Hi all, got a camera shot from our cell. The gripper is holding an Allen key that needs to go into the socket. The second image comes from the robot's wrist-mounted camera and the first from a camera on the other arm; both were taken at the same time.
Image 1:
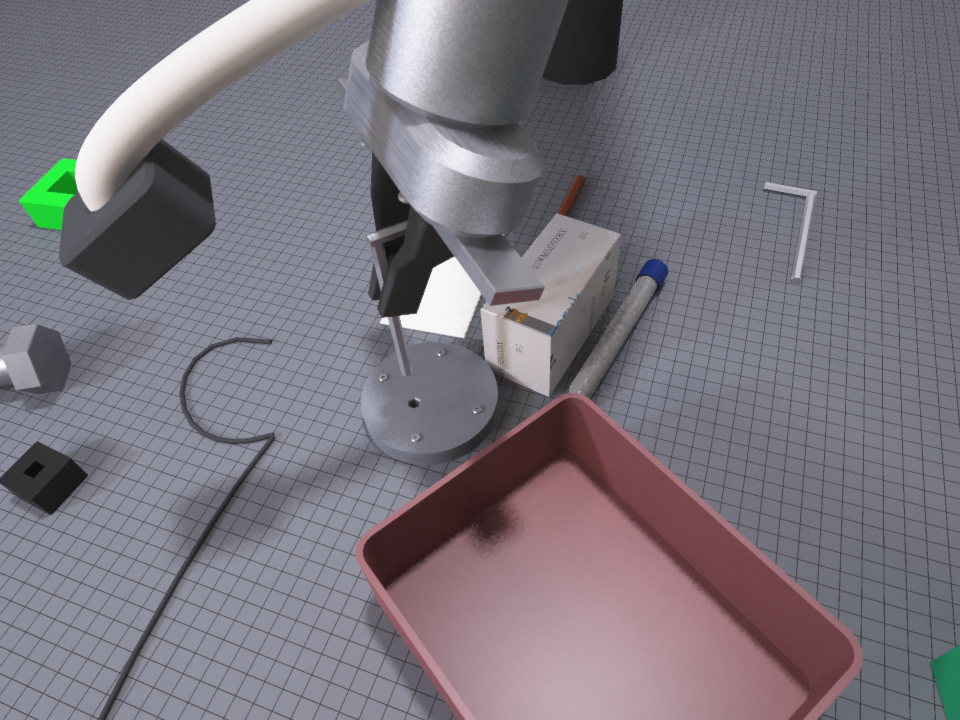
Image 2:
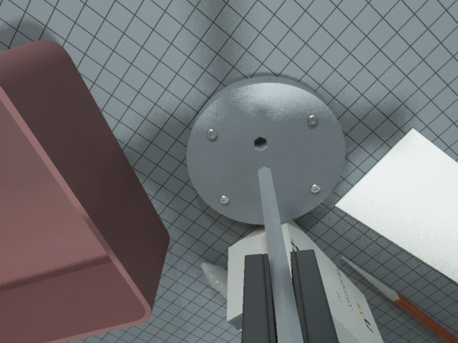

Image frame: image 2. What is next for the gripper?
It's lined up and straight, so push it straight in.
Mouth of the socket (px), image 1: (414, 402)
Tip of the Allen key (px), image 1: (407, 372)
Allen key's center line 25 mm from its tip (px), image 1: (398, 337)
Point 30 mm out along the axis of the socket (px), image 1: (405, 364)
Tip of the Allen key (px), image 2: (264, 172)
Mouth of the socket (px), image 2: (260, 143)
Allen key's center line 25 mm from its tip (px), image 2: (270, 214)
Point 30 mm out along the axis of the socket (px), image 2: (266, 180)
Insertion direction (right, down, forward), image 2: [0.00, -0.49, 0.87]
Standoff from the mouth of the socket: 24.3 mm
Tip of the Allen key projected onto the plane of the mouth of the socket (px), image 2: (260, 144)
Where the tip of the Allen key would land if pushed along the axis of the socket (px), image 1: (414, 403)

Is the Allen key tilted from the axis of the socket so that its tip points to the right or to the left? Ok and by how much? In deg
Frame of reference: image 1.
0°
